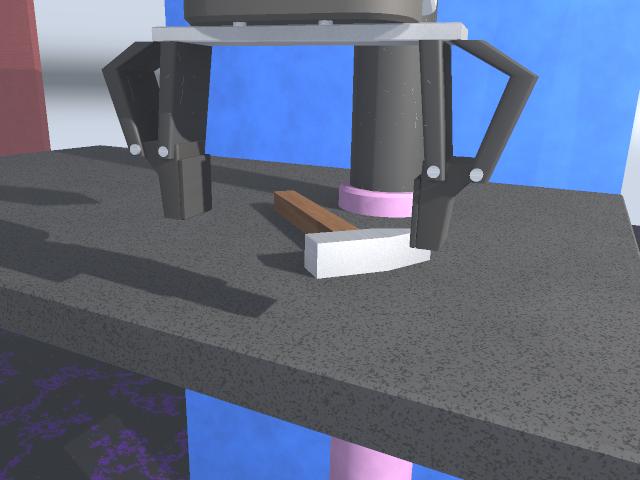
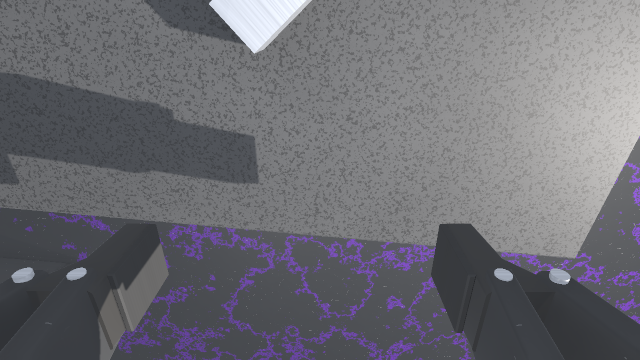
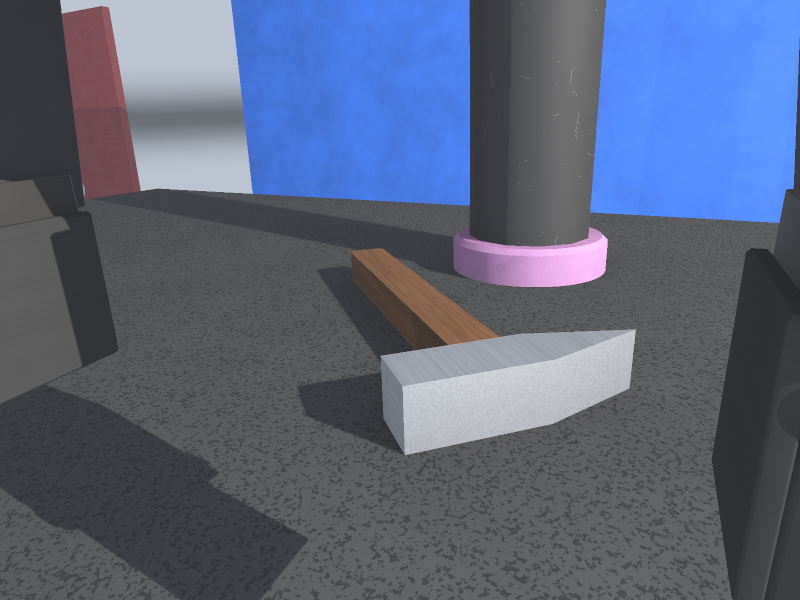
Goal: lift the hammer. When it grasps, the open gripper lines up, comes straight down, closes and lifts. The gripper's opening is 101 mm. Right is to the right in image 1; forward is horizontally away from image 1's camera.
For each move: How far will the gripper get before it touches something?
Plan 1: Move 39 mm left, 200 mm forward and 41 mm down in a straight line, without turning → About 171 mm
